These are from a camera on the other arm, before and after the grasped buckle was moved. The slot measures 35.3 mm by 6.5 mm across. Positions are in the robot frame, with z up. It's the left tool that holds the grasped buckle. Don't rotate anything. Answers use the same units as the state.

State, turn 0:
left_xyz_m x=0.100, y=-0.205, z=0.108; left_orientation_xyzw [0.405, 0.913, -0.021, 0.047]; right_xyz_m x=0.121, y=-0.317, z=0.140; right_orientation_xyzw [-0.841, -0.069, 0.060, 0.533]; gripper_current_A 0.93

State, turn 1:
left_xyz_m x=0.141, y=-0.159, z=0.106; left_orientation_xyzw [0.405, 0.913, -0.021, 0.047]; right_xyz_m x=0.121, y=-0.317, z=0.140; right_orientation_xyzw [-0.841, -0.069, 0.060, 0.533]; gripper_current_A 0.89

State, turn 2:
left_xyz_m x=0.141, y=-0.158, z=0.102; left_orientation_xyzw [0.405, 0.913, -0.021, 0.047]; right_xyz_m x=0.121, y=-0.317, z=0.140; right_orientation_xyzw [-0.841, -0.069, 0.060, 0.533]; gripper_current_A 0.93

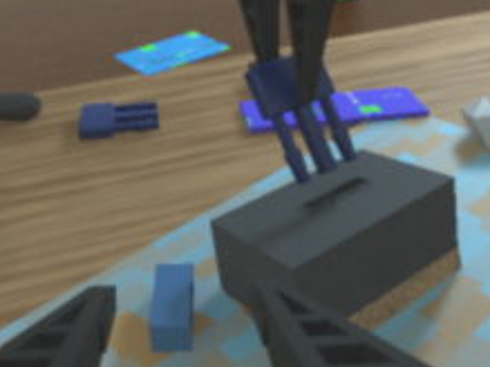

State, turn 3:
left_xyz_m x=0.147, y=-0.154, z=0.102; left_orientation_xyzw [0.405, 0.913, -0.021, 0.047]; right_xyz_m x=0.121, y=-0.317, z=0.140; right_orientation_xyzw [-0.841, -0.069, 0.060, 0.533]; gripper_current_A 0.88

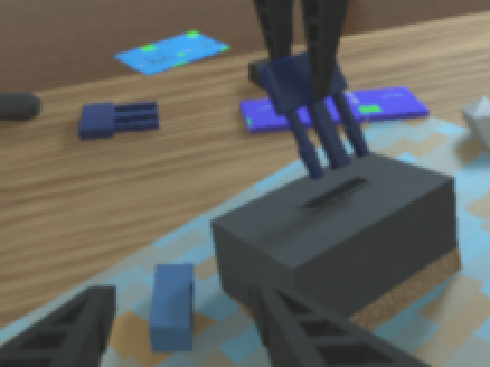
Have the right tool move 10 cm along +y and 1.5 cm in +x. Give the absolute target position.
x=0.136, y=-0.217, z=0.140
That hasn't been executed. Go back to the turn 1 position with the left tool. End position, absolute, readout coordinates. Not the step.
x=0.141, y=-0.159, z=0.106
